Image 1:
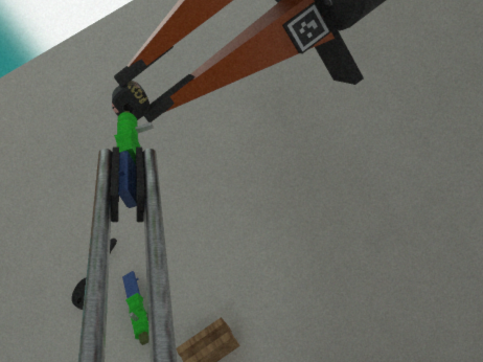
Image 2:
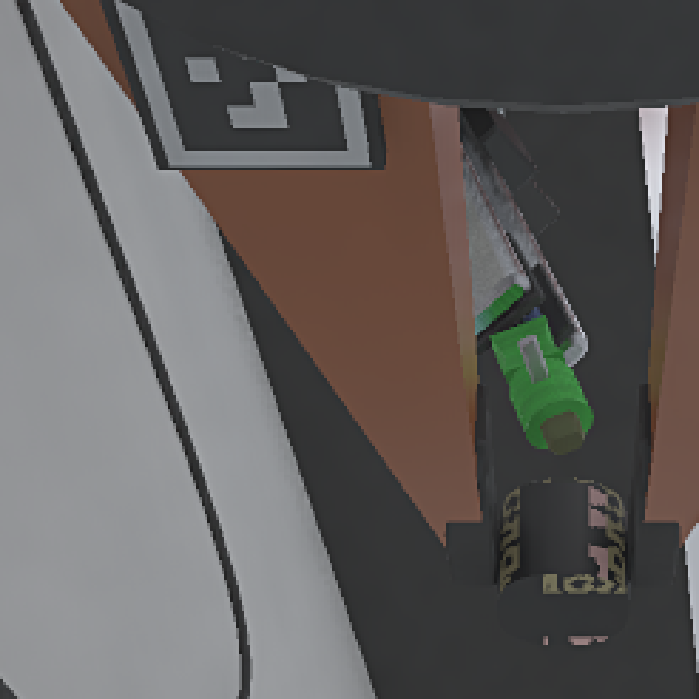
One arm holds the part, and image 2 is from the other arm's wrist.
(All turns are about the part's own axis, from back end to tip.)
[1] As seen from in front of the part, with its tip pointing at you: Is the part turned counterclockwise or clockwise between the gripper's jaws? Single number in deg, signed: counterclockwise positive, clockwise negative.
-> -22.8

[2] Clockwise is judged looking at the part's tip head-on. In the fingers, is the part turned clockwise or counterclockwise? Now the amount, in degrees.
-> clockwise, 22.8°

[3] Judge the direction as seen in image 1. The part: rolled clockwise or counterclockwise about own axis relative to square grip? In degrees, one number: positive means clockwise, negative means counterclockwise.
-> -22.8

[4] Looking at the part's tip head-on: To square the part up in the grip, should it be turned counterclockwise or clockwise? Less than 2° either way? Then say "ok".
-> counterclockwise
